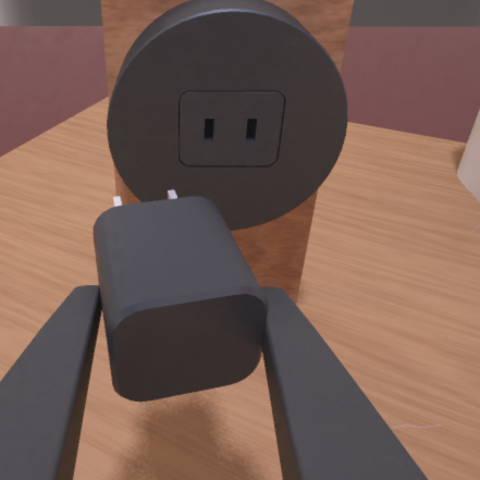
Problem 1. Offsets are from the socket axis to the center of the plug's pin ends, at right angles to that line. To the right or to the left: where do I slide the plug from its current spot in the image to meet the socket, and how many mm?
To the right, 23.4 mm
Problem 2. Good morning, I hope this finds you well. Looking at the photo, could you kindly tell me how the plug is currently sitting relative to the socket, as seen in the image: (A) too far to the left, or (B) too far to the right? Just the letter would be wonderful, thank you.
A
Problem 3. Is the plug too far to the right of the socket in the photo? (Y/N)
N
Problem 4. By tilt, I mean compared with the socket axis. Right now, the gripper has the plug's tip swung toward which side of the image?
Left
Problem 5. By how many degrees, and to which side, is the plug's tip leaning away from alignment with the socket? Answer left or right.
13.3 degrees, left
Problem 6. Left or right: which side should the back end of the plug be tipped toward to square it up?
Left
